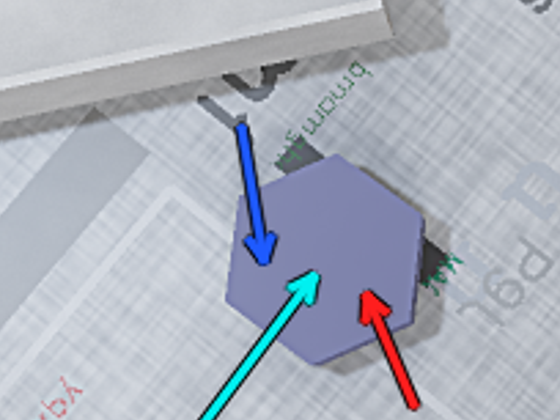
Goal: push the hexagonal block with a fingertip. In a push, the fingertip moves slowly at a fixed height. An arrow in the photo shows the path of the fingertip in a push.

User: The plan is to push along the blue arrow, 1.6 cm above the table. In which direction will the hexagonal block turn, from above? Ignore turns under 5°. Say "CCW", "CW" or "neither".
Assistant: CCW

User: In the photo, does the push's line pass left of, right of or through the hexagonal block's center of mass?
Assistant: Left of it

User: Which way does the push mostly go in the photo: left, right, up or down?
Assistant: down
